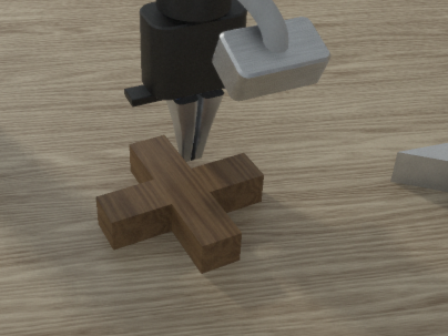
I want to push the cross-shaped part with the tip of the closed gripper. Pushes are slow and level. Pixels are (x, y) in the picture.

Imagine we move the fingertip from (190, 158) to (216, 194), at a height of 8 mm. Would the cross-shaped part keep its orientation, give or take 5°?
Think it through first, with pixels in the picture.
In the picture, it goes mostly down.
The center of mass is at (181, 199). Projected to the push's height, it's at (181, 204).
The push's line passes right of the center of mass.
Pushing down, right of the center of mass, turns it clockwise.
Answer: No
